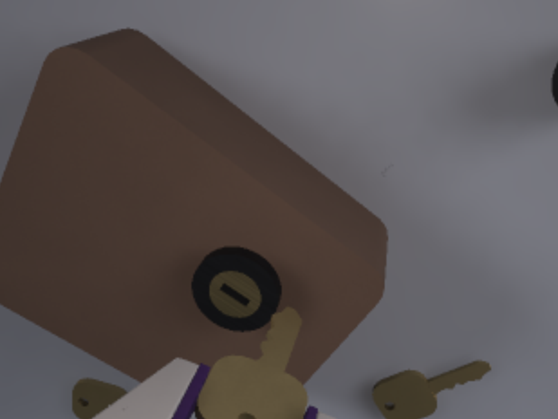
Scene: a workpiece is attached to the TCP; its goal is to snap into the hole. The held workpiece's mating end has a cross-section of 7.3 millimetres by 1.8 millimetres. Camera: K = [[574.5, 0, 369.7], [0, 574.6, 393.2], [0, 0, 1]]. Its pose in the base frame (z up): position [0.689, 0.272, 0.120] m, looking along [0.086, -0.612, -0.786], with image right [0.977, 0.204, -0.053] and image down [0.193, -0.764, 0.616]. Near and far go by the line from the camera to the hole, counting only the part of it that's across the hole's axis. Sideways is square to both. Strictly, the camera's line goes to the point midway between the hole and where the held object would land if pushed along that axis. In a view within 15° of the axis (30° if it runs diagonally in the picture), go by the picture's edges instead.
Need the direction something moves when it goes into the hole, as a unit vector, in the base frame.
[0.00, 0.00, -1.00]

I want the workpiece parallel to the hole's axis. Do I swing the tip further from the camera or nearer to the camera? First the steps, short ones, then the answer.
Tip at (290, 310)
30 mm back along its center line: (257, 392)
If it were straight, that would be at (266, 383)
The difference has a component of 12.8 px further from the camera
At about 3.69 px/mm, that's 12.8 / 3.69 = 3.5 mm
Its rear end leans asin(3.5 / 30) = 7° that way, so its tip points nearer to the camera
=> Further

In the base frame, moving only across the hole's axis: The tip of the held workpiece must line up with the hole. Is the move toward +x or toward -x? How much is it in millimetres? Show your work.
Move to the right ≈ -14.0 mm, along [0.97, -0.24, 0.00]
Move further from the camera ≈ 5.9 mm, along [-0.24, -0.97, 0.00]
x: -14.0 × 0.97 + 5.9 × -0.24 = -15.0 mm
=> 15.0 mm -x

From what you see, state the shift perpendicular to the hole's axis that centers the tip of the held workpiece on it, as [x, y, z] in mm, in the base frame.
[-15.0, -2.4, 0.0]

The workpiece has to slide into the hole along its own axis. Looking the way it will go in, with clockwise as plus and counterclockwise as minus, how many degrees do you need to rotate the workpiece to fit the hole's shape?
+13°

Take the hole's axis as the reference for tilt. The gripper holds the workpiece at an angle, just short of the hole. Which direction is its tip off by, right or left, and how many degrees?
Right, 2 degrees
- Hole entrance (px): (235, 294)
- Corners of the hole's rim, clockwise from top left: (223, 282), (250, 300), (246, 306), (219, 289)
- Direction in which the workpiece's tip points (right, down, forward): [0.13, -0.68, 0.72]
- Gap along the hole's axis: 6.1 mm
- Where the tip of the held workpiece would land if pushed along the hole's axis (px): (293, 298)
